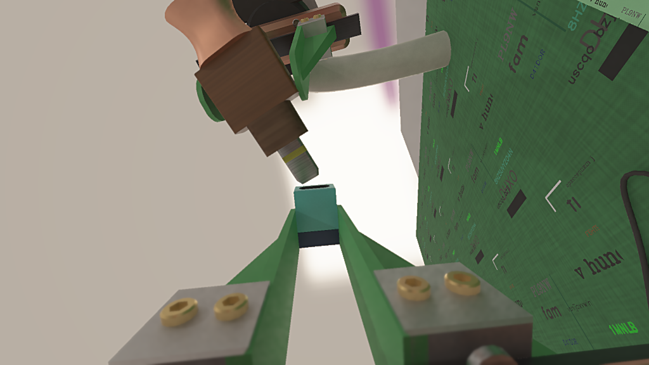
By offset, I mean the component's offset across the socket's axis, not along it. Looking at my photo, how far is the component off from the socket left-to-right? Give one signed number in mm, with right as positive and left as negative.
-1 mm
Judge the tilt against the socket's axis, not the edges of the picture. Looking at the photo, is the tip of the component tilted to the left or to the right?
To the right.
